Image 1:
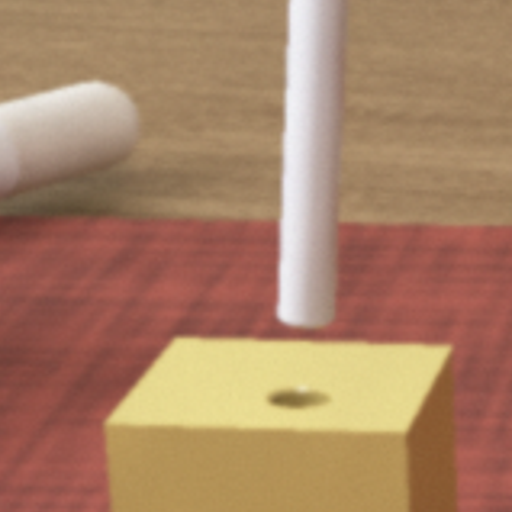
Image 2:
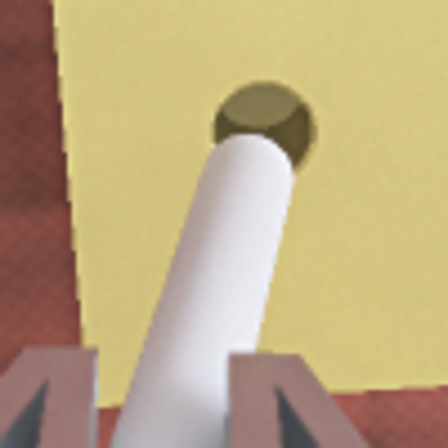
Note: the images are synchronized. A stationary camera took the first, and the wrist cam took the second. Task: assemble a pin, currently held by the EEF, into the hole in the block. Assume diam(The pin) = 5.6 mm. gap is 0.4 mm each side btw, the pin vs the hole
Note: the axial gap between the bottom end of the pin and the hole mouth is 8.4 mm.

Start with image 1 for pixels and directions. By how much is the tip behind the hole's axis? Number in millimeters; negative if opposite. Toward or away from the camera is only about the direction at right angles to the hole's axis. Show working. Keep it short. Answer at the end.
Image 1: tip at [306, 320], hole at [300, 397]
Image 2: tip at [248, 175], hole at [262, 133]
Let g be the gap along the axis, d the offset away from image 1's camera, and s the offset to the right in image 1
s ≈ 1.0 mm
In image 1 it looks 7.9 mm out along the axis: 0.95 g + 0.32 d = 7.9
In image 2 it looks 2.5 mm out along the axis: 0.31 g + 0.93 d + 0.2 s = 2.5
Solving: g = 8.4 mm, d = -0.3 mm
So: -0.3
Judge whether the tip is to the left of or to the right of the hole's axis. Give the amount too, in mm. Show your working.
Tip at [306, 320], hole at [300, 397]
Gap along the axis ≈ 8.4 mm
Pushed straight in, it lands at [310, 397]
Its miss has a component of 9.9 px to the right
Scale that way ≈ 9.77 px/mm
Offset = 9.9 / 9.77 = 1.0 mm
So: right, 1.0 mm
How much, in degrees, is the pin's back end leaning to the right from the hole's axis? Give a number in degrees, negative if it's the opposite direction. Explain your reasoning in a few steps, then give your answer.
Tip at [306, 320]
30 mm back along its center line: [318, 37]
If it were straight, that would be at [290, 32]
The difference has a component of 27.1 px to the right
At about 10.27 px/mm, that's 27.1 / 10.27 = 2.6 mm
Its back end leans asin(2.6 / 30) = 5° that way, so its tip points to the left
So: 5
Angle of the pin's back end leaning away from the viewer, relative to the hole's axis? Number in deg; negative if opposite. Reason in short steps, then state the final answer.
If it were straight, the pin would be seen about 73° from end-on
It's seen about 69° from end-on
Its back end leans 73 - 69 = 4° toward the viewer, so its tip points away from the viewer
So: -4
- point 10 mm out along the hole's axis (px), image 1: [295, 305]
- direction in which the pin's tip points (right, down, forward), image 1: [-0.12, 0.91, 0.40]
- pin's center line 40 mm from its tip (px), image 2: [179, 418]
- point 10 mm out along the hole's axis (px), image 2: [265, 184]
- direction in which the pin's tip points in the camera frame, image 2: [0.14, -0.40, 0.91]
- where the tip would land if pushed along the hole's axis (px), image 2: [245, 133]
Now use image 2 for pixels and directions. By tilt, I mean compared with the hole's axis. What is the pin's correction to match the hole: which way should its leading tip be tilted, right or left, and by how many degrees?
Left, 6 degrees
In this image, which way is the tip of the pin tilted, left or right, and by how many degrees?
Right, 6 degrees
